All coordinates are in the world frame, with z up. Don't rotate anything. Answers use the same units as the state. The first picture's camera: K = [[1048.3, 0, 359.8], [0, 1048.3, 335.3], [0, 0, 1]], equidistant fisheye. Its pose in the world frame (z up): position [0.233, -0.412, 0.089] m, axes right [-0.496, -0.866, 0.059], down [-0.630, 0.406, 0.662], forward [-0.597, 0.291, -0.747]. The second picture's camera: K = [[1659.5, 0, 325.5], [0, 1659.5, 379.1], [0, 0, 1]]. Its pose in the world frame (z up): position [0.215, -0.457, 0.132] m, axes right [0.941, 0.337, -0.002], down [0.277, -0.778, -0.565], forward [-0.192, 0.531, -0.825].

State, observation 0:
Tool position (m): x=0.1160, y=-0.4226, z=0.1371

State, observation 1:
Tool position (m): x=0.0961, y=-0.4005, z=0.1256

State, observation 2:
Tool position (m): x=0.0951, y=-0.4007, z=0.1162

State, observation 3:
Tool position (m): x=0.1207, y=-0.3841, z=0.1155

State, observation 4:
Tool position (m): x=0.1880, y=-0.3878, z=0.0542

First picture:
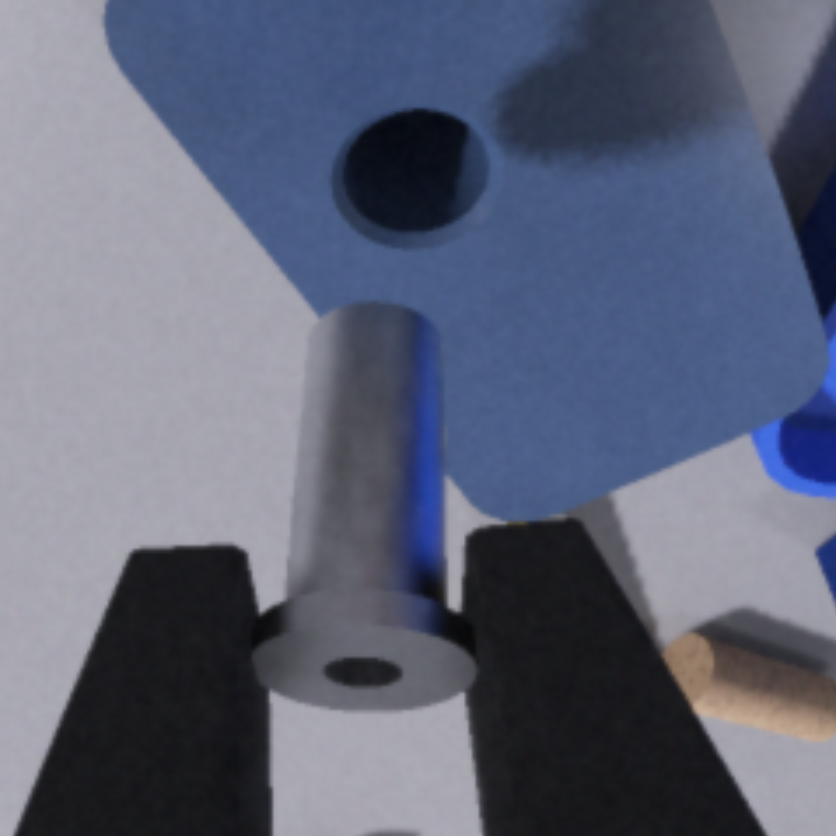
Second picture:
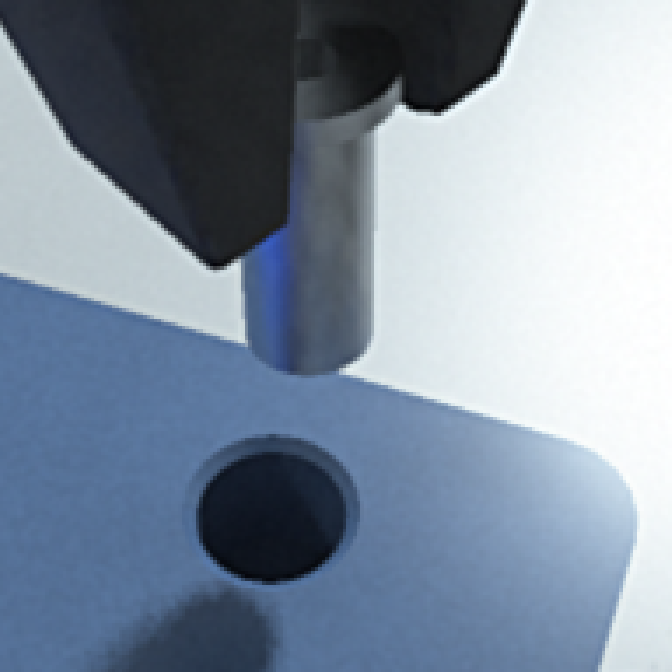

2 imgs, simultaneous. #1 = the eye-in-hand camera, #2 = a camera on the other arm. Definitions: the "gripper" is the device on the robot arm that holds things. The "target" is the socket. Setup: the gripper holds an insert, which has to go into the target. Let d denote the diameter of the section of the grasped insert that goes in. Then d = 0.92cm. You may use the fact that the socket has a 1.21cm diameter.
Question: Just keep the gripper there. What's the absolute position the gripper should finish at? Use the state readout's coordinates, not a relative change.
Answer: x=0.1880, y=-0.3878, z=0.0542

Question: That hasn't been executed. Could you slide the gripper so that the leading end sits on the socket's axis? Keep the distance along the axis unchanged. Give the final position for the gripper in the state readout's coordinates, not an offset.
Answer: x=0.1862, y=-0.3924, z=0.0542
